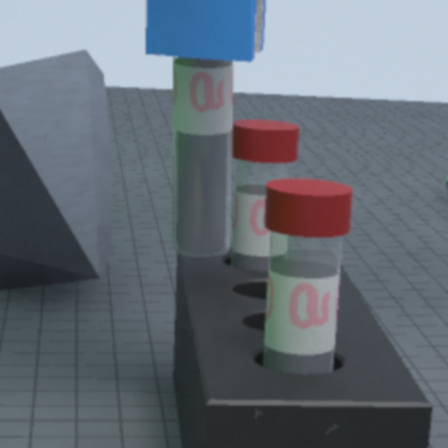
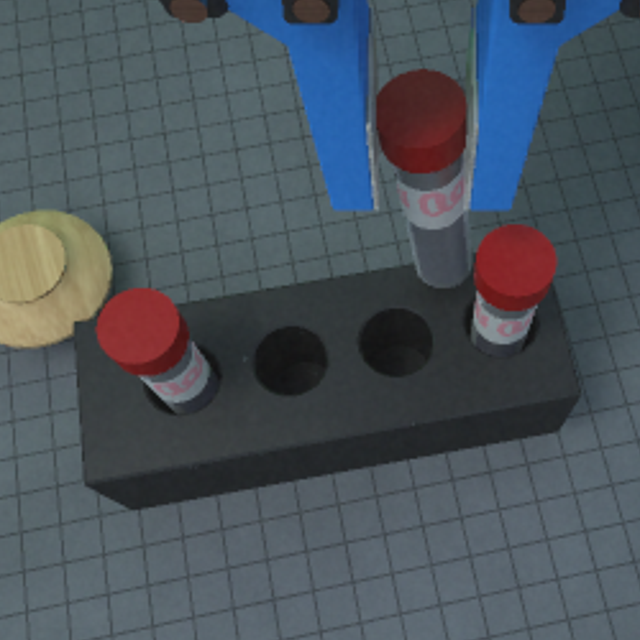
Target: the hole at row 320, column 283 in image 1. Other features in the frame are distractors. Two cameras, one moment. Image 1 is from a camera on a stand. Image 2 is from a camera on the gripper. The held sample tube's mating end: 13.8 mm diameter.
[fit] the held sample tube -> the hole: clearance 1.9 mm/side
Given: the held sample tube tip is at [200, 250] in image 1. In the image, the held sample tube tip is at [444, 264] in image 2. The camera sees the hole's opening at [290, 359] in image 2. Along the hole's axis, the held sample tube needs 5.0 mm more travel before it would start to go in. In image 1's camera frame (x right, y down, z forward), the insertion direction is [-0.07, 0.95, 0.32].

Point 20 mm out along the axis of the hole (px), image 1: [288, 229]
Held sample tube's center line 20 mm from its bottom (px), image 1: [201, 170]
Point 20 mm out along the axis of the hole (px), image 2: [277, 328]
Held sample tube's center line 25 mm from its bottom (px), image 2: [436, 212]
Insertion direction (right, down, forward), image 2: [0.00, 0.31, 0.95]
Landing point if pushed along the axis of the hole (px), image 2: [443, 273]
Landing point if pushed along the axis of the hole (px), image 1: [199, 271]

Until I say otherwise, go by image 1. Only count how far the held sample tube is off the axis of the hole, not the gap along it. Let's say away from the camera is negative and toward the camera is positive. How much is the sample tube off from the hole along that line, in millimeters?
-38.9 mm

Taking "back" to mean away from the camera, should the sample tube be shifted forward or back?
forward

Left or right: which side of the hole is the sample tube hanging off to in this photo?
left

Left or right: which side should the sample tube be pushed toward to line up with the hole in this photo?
right

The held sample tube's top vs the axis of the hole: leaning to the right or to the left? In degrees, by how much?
1° left

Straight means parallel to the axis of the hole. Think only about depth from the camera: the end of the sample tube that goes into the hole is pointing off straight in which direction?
Away from the camera

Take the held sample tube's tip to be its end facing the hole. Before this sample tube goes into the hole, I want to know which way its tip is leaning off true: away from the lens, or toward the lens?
Away from the lens

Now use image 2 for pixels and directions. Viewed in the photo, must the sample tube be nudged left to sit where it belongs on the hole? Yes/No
Yes

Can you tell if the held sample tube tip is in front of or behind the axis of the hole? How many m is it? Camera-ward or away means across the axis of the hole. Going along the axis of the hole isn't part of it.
0.0170 m behind
